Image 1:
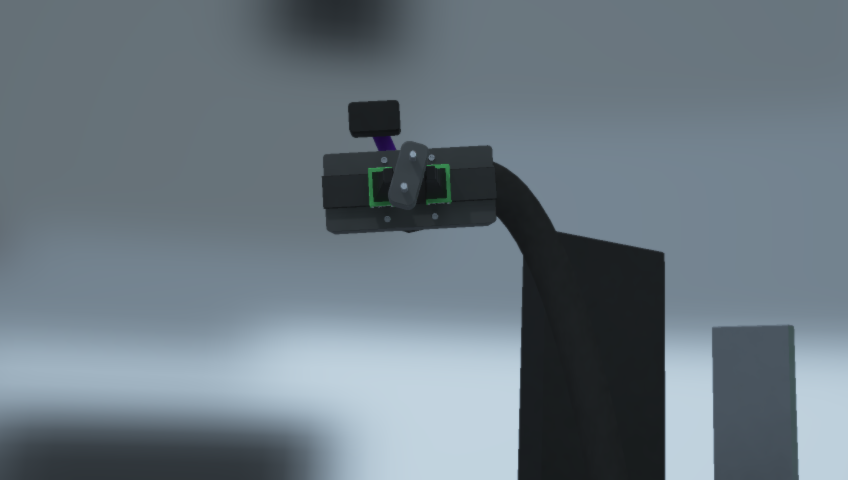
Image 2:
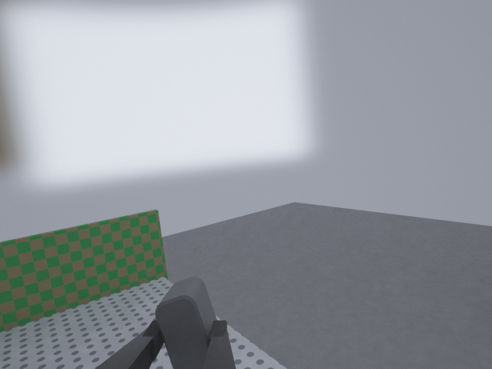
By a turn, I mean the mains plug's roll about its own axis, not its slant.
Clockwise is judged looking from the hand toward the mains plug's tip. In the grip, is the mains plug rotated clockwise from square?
No
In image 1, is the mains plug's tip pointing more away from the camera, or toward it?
Toward
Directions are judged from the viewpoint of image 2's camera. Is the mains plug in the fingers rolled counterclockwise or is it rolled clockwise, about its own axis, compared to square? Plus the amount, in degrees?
Counterclockwise, 19°
